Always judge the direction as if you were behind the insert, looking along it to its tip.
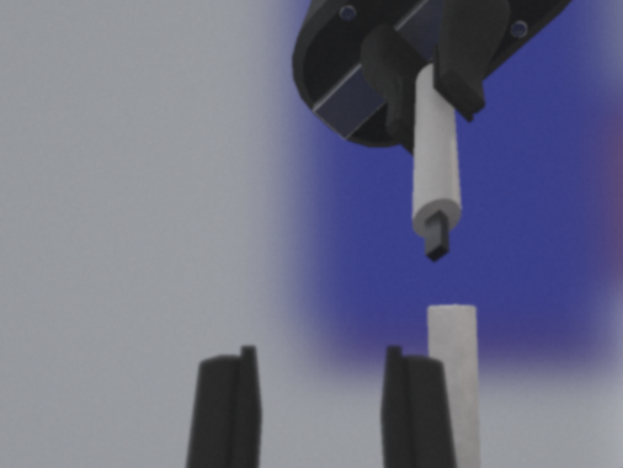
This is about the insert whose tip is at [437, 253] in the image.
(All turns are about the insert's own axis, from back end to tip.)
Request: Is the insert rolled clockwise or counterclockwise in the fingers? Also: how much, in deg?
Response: 2° counterclockwise
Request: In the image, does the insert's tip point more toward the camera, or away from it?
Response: toward
